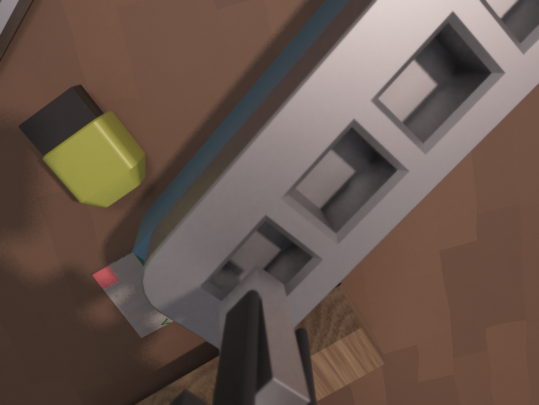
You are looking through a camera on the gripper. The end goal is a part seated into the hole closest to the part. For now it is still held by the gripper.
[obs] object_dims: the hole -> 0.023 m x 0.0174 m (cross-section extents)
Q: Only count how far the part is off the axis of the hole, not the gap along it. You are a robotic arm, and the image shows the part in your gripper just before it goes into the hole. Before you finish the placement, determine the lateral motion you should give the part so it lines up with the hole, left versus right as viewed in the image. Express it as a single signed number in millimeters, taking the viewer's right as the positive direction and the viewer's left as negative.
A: +3.7 mm

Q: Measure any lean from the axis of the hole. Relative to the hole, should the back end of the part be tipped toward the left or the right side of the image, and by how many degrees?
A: Toward the right side, 2 degrees

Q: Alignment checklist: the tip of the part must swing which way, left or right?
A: left

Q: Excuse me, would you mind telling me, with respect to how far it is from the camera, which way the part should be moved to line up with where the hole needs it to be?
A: Nearer the camera
